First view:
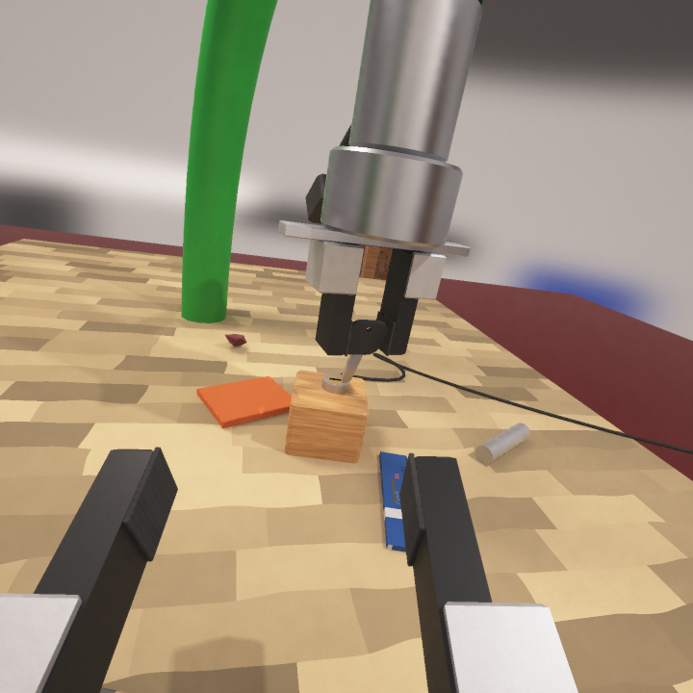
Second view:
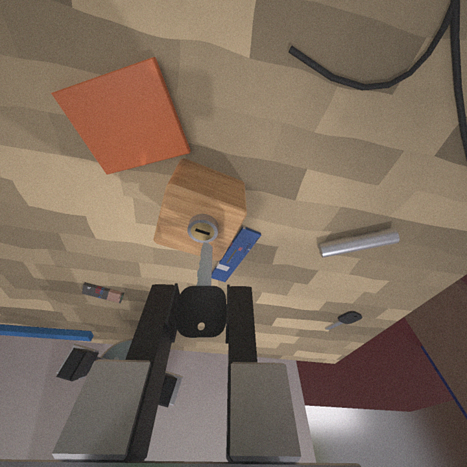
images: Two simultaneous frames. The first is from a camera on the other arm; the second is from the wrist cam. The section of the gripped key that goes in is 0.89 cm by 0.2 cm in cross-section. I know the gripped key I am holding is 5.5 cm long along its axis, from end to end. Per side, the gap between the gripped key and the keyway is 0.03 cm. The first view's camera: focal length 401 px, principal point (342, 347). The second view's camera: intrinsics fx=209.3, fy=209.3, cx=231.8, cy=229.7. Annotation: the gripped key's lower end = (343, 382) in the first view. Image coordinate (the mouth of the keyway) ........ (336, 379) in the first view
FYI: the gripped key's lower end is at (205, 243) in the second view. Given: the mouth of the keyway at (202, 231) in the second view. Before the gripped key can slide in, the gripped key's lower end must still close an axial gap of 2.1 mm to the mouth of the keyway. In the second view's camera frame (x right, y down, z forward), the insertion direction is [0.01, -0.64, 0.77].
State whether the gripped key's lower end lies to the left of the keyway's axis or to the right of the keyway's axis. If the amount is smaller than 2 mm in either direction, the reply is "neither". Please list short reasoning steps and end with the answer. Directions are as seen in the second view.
Tip at (205, 243), keyway at (202, 231)
Gap along the axis ≈ 2.1 mm
Pushed straight in, it lands at (206, 240)
Its miss has a component of 5.0 px to the right
Scale that way ≈ 1.56 px/mm
Offset = 5.0 / 1.56 = 3.2 mm
Answer: right
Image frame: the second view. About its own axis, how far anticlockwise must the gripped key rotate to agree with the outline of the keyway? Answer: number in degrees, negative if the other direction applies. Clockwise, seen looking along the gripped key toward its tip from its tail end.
-21
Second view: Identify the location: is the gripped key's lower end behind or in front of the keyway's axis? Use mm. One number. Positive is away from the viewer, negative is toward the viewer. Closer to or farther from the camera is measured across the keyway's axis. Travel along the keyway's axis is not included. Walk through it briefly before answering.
The second view: tip at (205, 243), keyway at (202, 231)
The first view: tip at (343, 382), keyway at (336, 379)
Let g be the gap along the axis, d the offset away from the second view's camera, and s the offset to the right in the second view
s ≈ 3.2 mm
In the second view it looks 6.8 mm out along the axis: 0.66 g + 0.75 d - 0.01 s = 6.8
In the first view it looks -0.9 mm out along the axis: 0.89 g - 0.43 d + 0.12 s = -0.9
Solving: g = 2.1 mm, d = 7.3 mm
Answer: 7.3
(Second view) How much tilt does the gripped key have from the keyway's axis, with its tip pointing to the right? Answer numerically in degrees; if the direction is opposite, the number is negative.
-5
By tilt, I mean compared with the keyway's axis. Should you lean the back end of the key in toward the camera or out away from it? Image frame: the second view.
toward
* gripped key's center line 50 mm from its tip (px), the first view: (368, 327)
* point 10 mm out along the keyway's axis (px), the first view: (338, 366)
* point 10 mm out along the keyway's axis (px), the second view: (200, 242)
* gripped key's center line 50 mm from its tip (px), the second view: (201, 327)
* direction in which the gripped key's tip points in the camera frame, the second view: [-0.01, -0.87, 0.50]
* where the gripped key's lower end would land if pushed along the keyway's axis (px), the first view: (342, 384)
